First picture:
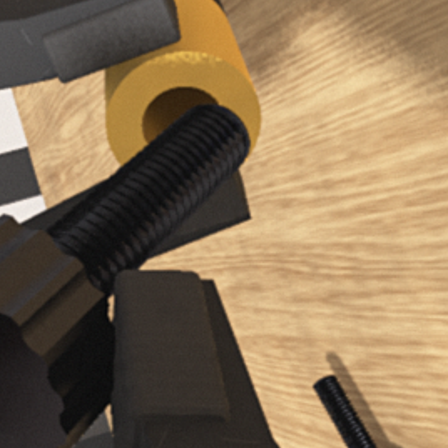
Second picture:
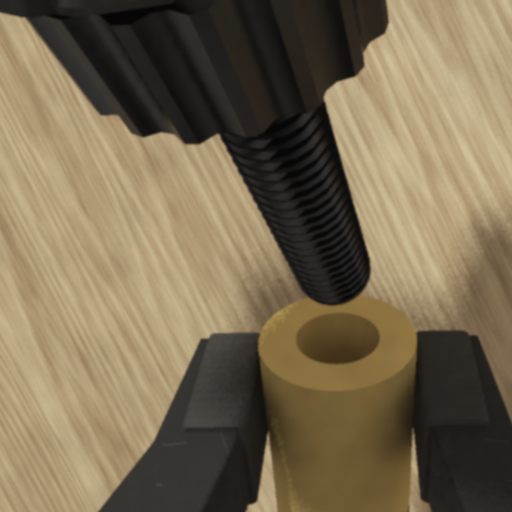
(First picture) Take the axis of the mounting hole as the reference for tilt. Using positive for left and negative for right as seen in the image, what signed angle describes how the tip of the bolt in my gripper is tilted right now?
-32°
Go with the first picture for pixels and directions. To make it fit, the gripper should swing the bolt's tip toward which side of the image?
Left
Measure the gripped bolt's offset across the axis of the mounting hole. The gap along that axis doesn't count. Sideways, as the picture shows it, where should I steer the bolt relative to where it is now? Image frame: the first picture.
Further left
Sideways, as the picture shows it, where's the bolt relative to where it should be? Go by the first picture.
Too far right
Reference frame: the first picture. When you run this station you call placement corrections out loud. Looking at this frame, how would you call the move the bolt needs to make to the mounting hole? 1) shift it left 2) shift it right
1
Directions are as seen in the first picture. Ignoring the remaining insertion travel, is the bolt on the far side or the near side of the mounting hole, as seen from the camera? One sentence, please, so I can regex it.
It is on the near side.
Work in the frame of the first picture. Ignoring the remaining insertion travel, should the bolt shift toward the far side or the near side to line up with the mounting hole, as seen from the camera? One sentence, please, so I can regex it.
It should shift toward the far side.
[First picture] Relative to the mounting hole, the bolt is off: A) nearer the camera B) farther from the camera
A
